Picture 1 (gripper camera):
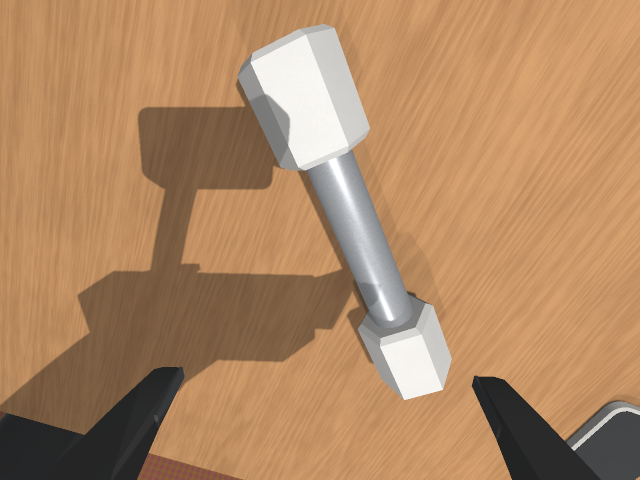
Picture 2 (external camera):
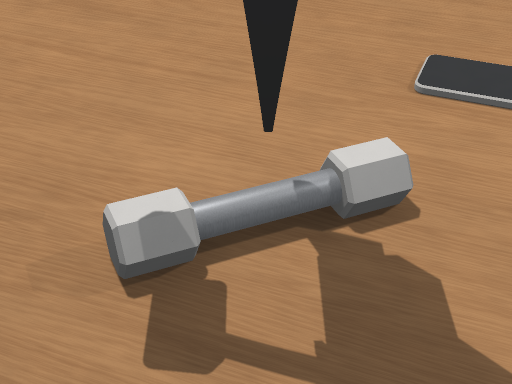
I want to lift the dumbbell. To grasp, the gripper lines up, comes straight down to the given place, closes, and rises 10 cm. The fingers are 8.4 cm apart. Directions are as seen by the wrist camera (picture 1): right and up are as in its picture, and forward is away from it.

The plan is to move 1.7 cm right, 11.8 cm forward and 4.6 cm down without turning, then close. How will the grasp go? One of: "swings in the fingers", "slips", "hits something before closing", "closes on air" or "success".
hits something before closing

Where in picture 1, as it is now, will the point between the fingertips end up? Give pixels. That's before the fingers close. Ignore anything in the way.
[350, 374]
